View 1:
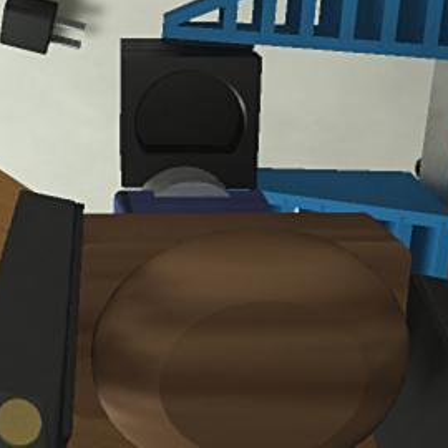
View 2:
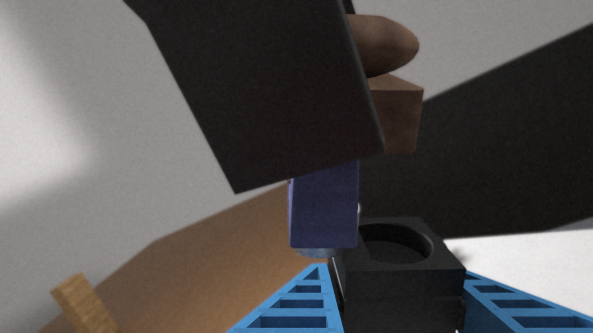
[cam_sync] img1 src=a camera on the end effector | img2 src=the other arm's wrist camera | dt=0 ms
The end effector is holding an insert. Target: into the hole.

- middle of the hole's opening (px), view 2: [388, 239]
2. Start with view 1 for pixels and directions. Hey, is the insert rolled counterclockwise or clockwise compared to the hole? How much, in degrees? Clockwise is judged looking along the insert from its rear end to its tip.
clockwise, 1.0°
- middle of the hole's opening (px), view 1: [190, 124]
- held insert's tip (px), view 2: [317, 235]
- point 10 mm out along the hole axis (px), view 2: [391, 204]
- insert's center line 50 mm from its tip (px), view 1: [256, 368]
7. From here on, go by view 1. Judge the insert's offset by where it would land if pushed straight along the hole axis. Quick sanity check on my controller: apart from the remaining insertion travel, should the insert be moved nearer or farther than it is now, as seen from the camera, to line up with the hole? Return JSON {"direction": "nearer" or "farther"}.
{"direction": "nearer"}
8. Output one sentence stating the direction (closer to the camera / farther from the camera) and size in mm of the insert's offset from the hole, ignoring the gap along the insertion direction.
The insert is 17 mm farther from the camera.
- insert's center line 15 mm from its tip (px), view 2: [319, 183]
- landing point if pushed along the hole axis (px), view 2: [317, 238]
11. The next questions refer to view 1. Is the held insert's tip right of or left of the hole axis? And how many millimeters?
left, 7 mm
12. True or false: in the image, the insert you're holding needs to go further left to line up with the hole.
False
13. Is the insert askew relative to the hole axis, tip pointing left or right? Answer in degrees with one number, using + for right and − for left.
-5.0
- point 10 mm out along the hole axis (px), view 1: [196, 139]
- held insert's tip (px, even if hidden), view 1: [181, 213]
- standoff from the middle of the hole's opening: 1 mm
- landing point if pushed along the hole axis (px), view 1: [181, 211]
